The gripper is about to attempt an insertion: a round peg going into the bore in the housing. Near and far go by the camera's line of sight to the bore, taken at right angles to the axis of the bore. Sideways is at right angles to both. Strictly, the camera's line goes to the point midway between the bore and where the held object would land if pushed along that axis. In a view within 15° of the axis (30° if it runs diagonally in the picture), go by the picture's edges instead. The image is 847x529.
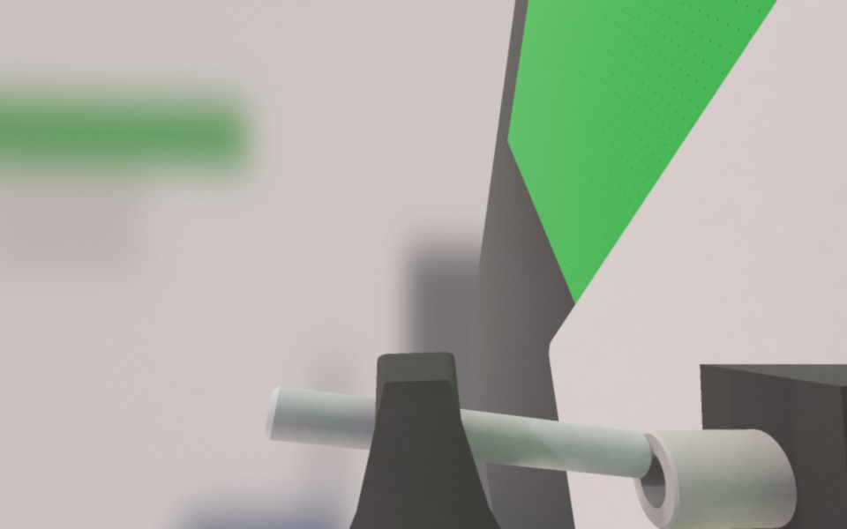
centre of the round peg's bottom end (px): [641, 455]
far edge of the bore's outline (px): [640, 478]
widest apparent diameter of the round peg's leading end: 36 px
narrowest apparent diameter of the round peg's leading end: 21 px
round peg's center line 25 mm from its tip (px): [490, 437]
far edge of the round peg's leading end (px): [630, 455]
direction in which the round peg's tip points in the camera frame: [0.96, 0.18, 0.22]
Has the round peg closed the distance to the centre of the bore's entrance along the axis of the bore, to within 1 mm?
yes
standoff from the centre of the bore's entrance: 0.001 m
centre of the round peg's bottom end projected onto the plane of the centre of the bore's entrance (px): [645, 454]
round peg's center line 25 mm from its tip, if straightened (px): [481, 456]
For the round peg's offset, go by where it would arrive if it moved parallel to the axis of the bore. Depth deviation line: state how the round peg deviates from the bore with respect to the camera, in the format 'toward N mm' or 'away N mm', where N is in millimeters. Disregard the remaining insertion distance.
away 1 mm
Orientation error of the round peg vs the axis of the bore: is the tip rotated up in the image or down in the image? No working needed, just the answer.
down
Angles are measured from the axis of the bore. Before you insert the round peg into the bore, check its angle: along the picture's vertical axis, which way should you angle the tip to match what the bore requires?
Up
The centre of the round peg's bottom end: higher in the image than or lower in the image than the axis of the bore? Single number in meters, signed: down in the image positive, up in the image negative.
-0.003
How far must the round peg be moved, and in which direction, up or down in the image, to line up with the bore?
3 mm down
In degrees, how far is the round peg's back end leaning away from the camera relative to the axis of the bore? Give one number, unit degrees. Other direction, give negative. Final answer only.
-12
